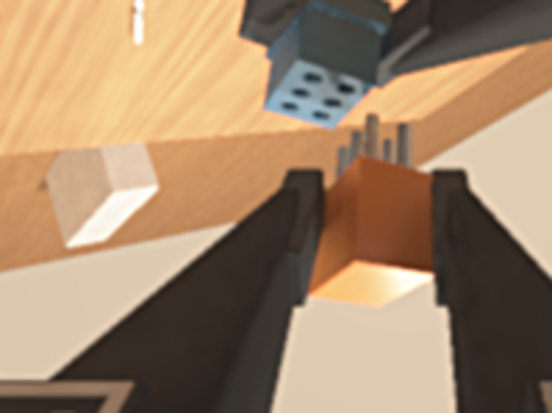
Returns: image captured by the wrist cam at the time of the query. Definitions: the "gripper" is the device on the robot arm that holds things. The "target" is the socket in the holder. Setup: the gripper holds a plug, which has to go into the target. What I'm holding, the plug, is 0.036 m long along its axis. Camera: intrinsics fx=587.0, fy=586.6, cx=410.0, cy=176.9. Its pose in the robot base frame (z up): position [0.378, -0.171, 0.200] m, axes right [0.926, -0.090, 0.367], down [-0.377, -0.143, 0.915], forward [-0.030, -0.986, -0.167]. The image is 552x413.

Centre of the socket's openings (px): (316, 98)
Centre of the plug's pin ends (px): (373, 137)
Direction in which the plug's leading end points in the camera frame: [0.00, -0.88, 0.47]
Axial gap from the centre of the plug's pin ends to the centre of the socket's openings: 8.3 mm
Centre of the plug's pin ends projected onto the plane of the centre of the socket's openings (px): (375, 106)
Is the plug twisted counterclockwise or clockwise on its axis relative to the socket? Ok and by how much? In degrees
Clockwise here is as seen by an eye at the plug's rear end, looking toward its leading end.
1° counterclockwise
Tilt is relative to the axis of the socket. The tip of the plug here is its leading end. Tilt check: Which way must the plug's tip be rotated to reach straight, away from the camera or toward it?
The tip must be rotated 7° toward the camera.
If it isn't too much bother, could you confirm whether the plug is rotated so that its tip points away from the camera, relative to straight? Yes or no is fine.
Yes
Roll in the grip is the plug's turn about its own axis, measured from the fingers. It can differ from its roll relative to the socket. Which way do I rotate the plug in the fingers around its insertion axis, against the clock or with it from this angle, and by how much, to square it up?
Against the clock, 28°
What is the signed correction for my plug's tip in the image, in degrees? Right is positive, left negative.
3°
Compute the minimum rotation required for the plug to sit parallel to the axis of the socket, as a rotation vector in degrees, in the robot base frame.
[5, -4, 3]
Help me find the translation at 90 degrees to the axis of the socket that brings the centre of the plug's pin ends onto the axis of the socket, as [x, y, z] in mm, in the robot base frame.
[-12.2, 3.4, -6.3]
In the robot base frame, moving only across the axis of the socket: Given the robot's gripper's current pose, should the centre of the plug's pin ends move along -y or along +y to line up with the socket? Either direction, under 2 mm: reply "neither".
+y
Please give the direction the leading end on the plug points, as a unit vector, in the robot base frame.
[0.32, -0.33, -0.89]
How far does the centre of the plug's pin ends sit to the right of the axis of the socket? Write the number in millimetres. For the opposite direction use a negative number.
14.1
